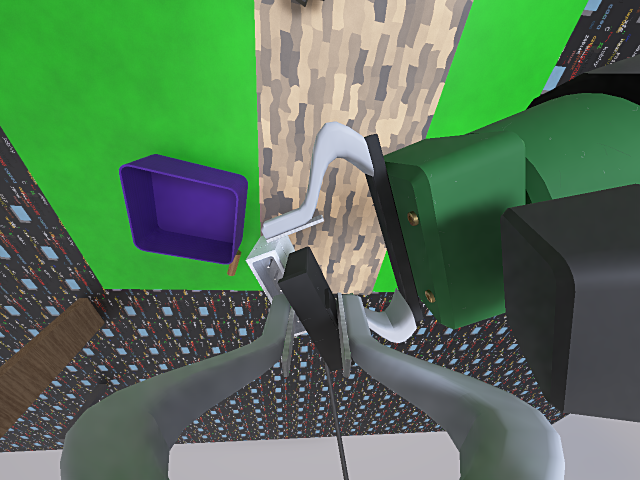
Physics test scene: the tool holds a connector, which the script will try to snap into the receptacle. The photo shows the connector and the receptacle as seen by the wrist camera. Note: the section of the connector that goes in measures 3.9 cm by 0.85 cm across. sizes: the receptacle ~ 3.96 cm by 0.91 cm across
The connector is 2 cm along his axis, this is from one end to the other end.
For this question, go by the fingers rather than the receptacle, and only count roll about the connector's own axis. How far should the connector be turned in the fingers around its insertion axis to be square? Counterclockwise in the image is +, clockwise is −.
-24°
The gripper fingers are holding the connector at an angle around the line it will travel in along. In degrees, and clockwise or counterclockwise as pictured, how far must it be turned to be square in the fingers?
24 degrees, clockwise
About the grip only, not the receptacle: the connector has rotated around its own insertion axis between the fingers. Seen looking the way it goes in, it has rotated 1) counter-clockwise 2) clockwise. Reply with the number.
1
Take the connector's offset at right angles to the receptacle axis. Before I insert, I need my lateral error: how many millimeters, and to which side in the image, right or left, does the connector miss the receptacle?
14.0 mm, right
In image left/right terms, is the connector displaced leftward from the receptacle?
No
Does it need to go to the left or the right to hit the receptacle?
left
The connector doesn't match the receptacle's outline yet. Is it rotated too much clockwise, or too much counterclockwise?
It's rotated too much counterclockwise.
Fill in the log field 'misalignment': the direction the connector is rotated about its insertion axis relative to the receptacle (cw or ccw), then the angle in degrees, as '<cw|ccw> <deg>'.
ccw 2
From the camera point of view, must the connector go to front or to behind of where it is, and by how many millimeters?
To behind, 7.4 mm
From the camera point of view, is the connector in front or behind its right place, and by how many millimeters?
In front, 7.4 mm
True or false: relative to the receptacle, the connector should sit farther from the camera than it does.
True
